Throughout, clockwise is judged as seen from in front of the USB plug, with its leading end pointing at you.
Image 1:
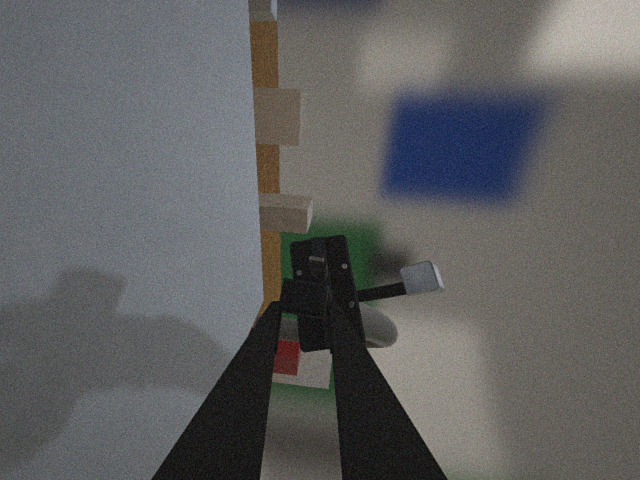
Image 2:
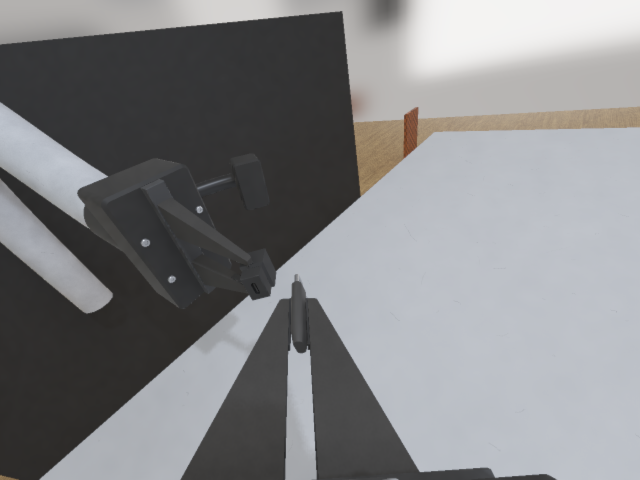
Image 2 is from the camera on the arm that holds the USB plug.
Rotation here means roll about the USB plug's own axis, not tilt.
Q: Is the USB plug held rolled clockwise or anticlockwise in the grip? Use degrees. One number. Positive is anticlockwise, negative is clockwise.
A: -18.9
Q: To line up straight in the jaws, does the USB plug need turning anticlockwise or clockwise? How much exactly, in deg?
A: 18.9° anticlockwise
